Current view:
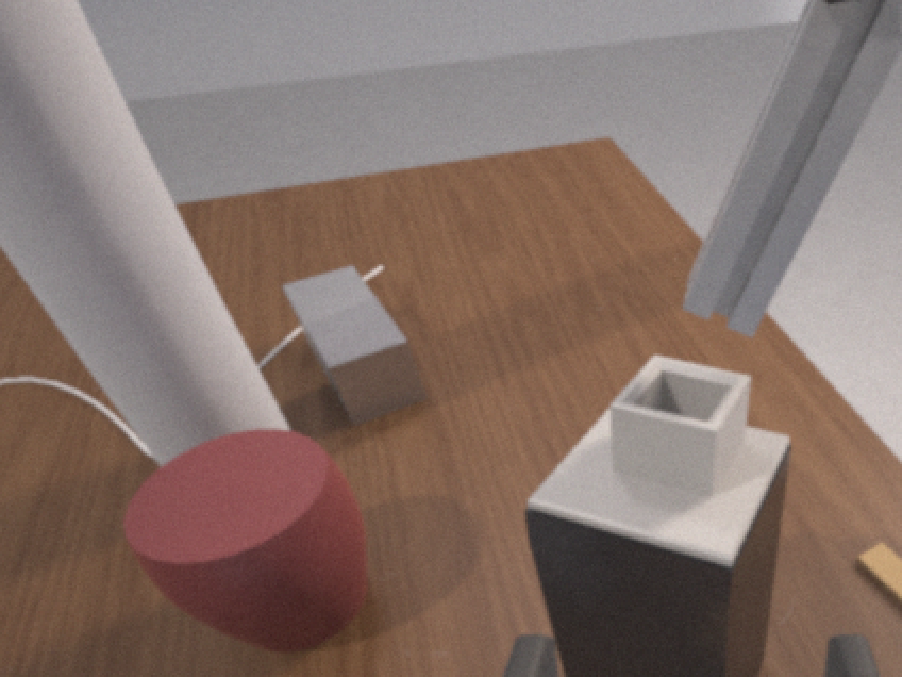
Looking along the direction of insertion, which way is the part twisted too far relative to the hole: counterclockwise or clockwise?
counterclockwise

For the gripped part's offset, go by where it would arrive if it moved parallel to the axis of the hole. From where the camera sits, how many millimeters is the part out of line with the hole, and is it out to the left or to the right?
9 mm, to the right

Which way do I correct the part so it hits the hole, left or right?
left

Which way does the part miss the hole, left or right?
right

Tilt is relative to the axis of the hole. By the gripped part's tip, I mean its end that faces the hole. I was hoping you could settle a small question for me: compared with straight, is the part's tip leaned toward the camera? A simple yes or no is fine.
No

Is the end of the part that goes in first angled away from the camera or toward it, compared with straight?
away

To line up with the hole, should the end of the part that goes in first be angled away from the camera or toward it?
toward

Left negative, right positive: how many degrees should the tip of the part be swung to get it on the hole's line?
19.6°

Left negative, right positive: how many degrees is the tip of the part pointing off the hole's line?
-19.6°

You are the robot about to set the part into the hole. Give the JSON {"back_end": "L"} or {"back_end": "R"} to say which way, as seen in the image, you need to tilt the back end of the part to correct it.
{"back_end": "L"}

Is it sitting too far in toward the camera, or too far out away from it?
Too far out away from it
